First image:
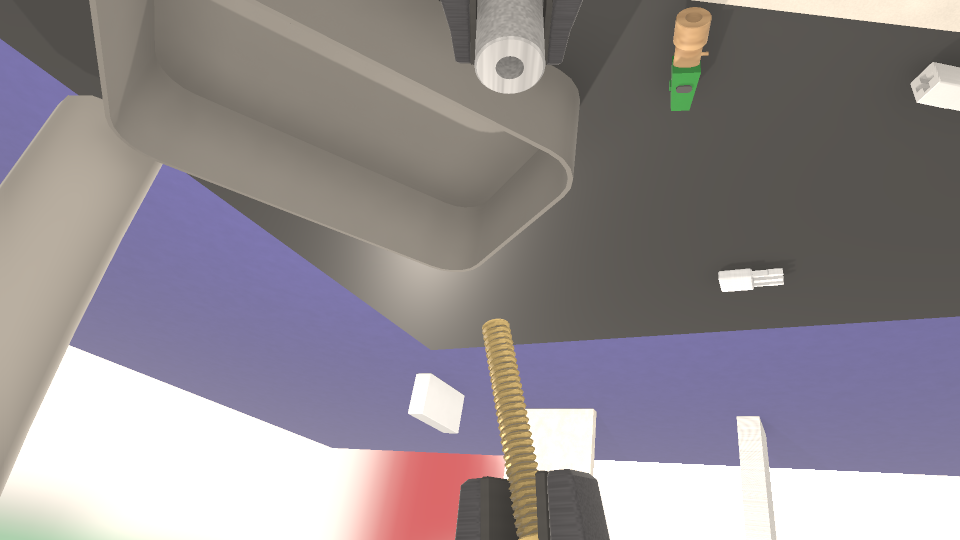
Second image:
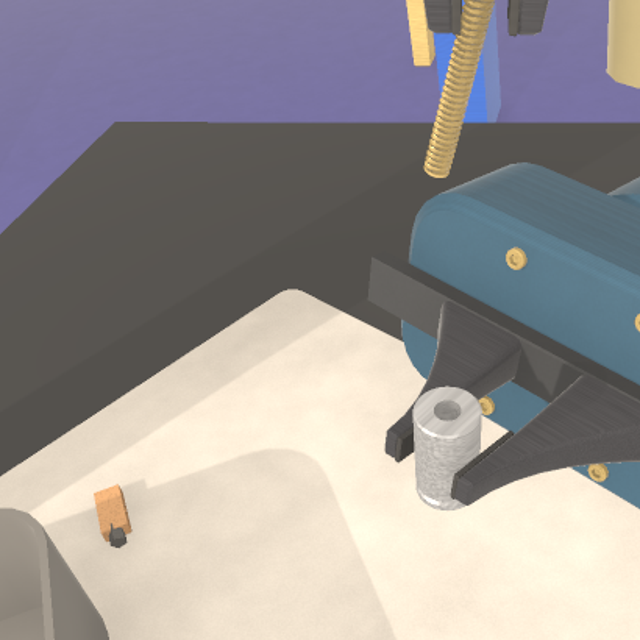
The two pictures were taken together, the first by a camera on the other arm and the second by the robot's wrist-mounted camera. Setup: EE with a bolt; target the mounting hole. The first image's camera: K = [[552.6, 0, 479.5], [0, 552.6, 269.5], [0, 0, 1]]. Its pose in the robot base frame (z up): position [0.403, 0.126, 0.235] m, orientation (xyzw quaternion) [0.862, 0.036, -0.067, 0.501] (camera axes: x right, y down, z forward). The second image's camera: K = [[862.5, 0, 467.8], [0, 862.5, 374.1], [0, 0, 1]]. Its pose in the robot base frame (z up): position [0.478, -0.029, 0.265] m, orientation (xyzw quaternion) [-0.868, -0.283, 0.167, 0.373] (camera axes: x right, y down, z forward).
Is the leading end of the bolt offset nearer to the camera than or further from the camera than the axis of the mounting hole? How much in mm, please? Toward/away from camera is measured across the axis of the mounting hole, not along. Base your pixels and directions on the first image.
0.2 mm further

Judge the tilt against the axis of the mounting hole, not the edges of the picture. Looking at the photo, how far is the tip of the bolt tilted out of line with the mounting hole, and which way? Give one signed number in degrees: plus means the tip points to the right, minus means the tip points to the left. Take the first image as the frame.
-9.8°

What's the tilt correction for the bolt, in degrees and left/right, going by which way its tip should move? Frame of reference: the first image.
9.8° right

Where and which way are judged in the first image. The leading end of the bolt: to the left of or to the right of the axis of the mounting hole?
left

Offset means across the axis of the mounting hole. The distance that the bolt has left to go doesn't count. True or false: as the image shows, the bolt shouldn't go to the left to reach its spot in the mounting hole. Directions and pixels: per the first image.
True

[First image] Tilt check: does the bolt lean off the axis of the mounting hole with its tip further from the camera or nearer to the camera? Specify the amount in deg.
8.5 degrees further

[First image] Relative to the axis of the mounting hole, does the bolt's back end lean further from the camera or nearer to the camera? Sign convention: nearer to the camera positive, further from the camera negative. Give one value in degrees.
+8.5

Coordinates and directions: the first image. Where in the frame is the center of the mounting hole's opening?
(509, 67)

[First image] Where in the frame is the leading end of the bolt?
(495, 325)

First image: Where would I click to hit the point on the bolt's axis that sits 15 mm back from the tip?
(514, 427)

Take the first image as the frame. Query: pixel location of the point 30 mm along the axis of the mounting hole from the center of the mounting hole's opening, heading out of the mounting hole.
(509, 197)

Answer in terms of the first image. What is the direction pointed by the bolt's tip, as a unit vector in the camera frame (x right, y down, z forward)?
[-0.14, -0.78, 0.61]

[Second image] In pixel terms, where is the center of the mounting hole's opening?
(447, 410)

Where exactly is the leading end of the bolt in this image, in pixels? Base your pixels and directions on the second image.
(436, 171)

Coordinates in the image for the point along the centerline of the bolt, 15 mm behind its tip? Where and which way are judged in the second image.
(460, 77)

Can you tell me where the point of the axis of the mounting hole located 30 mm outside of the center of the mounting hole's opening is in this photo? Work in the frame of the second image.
(447, 290)

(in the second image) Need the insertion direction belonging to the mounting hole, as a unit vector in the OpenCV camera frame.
[-0.02, 0.69, 0.72]

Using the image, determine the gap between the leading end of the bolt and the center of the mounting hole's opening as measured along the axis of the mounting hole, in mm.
52.1

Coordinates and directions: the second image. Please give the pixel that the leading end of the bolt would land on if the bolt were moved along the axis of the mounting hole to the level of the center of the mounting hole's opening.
(438, 406)

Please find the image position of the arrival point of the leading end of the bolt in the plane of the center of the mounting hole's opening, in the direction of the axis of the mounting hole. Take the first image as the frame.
(499, 68)
